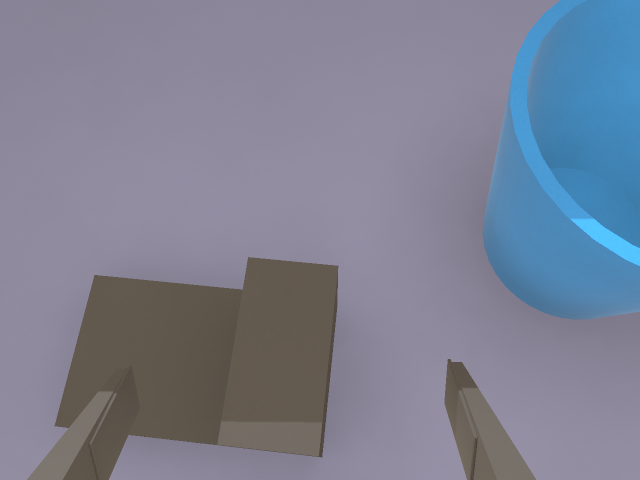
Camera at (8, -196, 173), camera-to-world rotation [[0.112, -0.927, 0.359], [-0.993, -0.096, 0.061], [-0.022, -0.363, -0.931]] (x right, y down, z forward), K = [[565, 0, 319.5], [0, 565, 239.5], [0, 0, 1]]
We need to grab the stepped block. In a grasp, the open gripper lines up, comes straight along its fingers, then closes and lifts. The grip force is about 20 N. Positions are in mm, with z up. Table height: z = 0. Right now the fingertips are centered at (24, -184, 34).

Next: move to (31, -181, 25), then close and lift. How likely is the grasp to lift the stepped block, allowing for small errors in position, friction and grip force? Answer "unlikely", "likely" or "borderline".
likely
